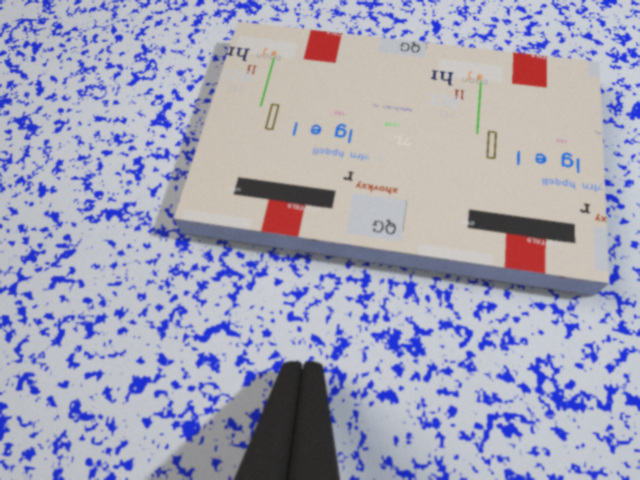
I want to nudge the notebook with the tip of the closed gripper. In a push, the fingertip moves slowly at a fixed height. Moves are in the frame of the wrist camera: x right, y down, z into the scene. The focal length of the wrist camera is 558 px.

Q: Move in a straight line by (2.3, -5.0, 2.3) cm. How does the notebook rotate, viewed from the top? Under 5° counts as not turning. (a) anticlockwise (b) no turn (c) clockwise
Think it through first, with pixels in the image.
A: The push goes from (302, 368) to (375, 196).
In the image, it goes mostly up.
The center of mass is at (397, 145).
The push's line passes through the center of mass.
Pushing up, through the center of mass, slides it with almost no turn.
Answer: b
